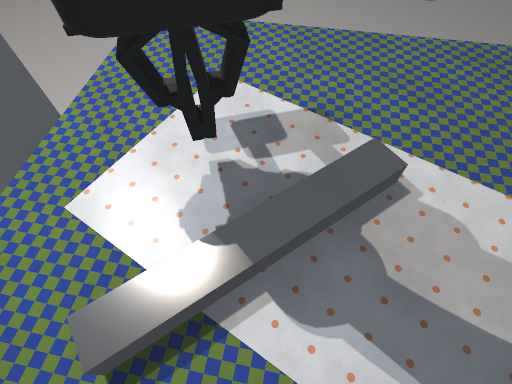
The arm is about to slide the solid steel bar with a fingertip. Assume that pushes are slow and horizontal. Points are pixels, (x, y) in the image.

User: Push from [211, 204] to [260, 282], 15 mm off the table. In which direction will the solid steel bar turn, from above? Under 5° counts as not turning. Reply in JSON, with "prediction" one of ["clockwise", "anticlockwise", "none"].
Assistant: {"prediction": "anticlockwise"}
